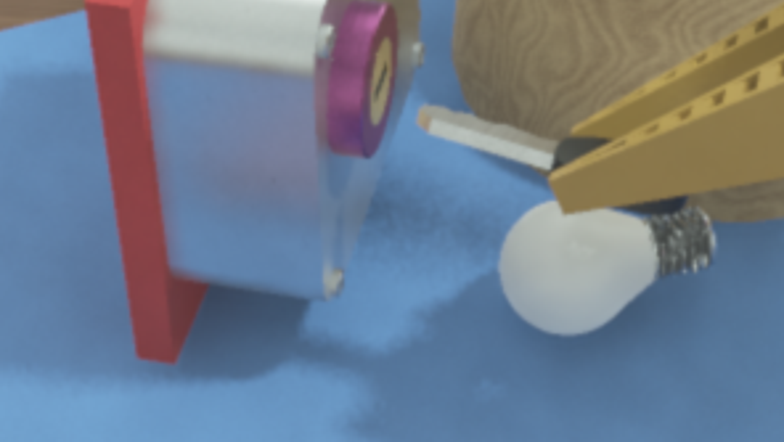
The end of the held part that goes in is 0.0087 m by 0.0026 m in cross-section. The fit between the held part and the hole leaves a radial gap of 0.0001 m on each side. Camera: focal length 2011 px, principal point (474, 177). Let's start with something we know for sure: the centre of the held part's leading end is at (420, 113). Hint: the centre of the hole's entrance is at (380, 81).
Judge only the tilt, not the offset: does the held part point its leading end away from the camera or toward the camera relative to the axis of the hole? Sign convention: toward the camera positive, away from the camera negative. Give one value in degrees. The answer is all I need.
-2
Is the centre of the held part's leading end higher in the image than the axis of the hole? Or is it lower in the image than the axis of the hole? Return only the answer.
Lower
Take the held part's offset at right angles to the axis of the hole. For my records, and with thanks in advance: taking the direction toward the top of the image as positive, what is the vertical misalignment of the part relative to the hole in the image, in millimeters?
-4.4 mm
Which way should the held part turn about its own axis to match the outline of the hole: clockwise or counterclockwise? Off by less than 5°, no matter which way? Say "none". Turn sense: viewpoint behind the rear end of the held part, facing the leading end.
Counterclockwise
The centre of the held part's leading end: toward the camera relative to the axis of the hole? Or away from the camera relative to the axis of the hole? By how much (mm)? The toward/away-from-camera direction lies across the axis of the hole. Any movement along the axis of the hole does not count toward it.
Unclear from this view: somewhere between 4.0 mm toward and 6.0 mm away. I'd look again from closer, or from another side.
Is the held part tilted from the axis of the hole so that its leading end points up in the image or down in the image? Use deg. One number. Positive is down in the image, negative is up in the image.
-9
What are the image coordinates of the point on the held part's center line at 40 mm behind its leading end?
(652, 184)
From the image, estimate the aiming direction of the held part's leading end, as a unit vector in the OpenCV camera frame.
[-0.94, -0.29, 0.17]
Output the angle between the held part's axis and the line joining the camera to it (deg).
78°
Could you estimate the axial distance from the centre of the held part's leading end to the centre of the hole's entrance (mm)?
7.5 mm
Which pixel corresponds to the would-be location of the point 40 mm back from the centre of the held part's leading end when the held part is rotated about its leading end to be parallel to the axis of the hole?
(661, 147)
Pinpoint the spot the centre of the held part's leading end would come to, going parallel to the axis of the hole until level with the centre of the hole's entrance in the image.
(375, 107)
